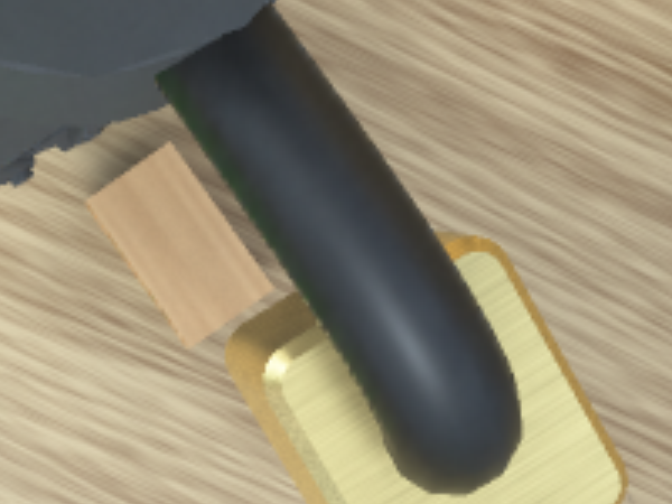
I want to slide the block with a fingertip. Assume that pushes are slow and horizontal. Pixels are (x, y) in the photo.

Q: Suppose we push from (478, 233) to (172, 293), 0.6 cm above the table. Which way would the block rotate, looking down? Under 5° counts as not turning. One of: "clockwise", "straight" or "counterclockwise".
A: clockwise
